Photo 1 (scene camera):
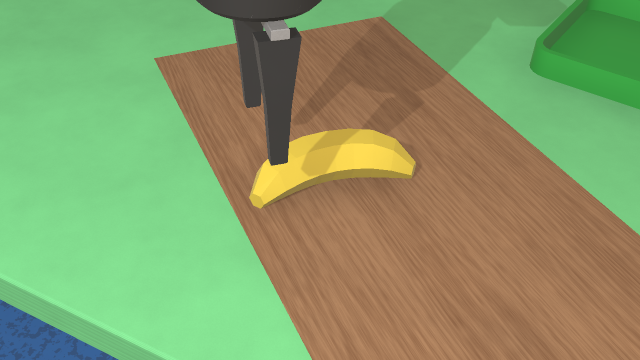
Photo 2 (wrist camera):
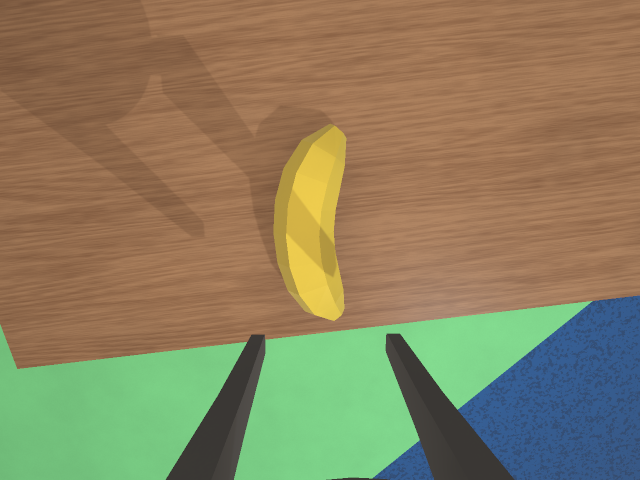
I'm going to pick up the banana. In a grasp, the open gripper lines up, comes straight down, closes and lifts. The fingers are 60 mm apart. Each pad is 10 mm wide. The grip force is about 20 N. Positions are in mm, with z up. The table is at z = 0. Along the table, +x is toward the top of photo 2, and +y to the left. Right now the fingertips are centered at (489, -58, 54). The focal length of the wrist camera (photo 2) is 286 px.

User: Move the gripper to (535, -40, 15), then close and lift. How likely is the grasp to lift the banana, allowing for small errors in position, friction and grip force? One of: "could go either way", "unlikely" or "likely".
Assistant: could go either way
